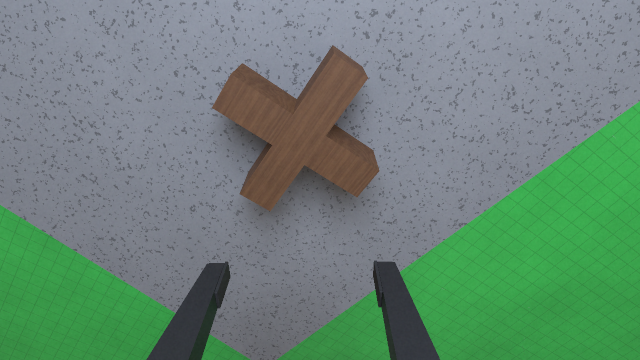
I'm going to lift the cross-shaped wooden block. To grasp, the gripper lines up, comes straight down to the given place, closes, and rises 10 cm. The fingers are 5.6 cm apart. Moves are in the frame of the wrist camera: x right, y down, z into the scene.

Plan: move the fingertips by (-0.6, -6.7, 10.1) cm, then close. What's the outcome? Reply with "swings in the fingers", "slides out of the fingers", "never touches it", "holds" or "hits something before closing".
holds
